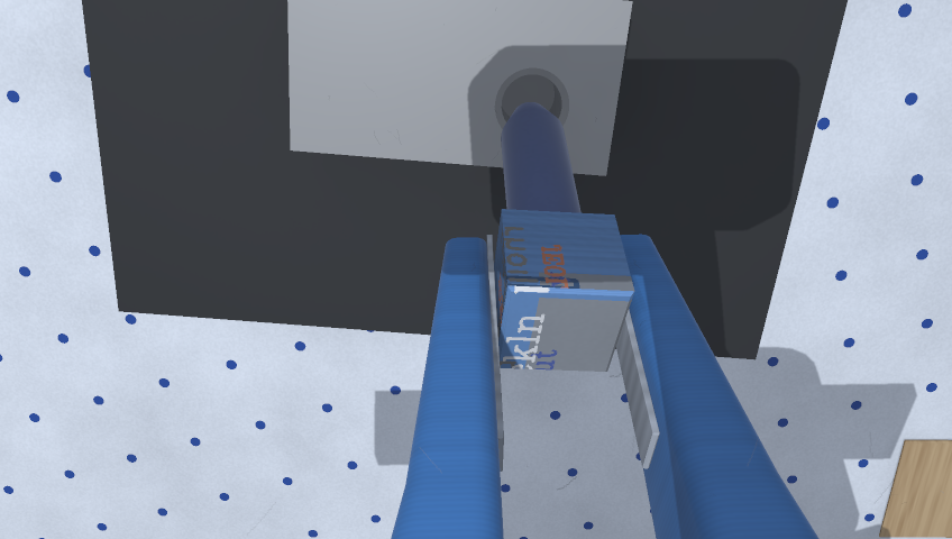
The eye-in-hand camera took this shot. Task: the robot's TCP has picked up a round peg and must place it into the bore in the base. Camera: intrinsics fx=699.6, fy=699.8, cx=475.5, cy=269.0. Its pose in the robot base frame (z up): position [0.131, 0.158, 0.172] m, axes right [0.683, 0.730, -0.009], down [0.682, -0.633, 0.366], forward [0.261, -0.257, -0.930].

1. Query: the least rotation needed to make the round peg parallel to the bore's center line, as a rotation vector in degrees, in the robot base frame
[-14, -17, 0]

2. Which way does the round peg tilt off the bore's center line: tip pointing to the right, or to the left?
Left

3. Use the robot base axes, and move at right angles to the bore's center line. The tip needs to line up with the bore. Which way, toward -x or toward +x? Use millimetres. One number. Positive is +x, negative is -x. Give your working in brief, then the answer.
Move to the right ≈ 0.8 mm, along [0.68, 0.73, 0.00]
Move toward the bottom of the picture ≈ -1.1 mm, along [0.73, -0.68, 0.00]
x: 0.8 × 0.68 + -1.1 × 0.73 = -0.3 mm
=> -0.3

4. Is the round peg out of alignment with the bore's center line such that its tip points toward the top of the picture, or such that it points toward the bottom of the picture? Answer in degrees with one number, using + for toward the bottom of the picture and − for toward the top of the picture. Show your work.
Tip at [529, 117]
50 mm back along its center line: [558, 317]
If it were straight, that would be at [555, 186]
The difference has a component of 140.4 px toward the bottom of the picture
At about 7.5 px/mm, that's 140.4 / 7.5 = 18.7 mm
Its rear end leans asin(18.7 / 50) = 22° that way, so its tip points toward the top of the picture
=> -22

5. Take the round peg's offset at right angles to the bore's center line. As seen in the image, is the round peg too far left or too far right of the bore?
Too far left

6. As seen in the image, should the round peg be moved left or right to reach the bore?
Right

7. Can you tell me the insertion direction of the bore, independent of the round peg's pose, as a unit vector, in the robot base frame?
[0.00, 0.00, -1.00]

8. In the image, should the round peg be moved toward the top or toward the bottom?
Top

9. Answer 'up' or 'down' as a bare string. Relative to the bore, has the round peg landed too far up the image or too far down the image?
down

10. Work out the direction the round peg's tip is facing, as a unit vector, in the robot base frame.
[-0.29, 0.23, -0.93]

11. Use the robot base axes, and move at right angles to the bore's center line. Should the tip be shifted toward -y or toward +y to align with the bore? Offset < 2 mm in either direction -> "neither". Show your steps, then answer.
Move to the right ≈ 0.8 mm, along [0.68, 0.73, 0.00]
Move toward the bottom of the picture ≈ -1.1 mm, along [0.73, -0.68, 0.00]
y: 0.8 × 0.73 + -1.1 × -0.68 = 1.3 mm
=> neither

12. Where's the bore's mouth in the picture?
[532, 106]

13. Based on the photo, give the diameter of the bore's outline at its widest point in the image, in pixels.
62 px

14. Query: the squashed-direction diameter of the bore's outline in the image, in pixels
60 px

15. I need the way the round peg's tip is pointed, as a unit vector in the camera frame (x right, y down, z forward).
[-0.02, -0.69, 0.73]

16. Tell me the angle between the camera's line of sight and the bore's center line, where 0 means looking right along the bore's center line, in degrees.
9°

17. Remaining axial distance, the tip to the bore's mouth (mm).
Hard to tell from nearly end-on: probably 0 to 13 mm. A side view would help.

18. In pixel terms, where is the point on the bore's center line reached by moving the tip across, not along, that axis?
[534, 111]

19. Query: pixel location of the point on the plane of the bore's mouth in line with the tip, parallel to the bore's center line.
[527, 112]

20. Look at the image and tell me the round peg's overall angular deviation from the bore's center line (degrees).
22°
